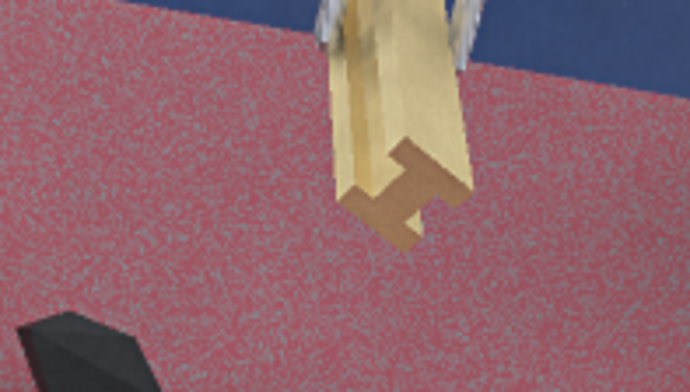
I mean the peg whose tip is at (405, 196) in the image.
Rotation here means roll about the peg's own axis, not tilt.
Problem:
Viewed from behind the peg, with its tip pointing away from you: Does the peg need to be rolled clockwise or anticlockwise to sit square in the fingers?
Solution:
Clockwise
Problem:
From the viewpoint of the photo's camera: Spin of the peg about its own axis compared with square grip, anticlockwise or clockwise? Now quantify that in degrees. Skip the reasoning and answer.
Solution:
Clockwise, 28°
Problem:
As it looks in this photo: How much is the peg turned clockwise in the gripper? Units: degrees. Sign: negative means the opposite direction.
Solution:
28
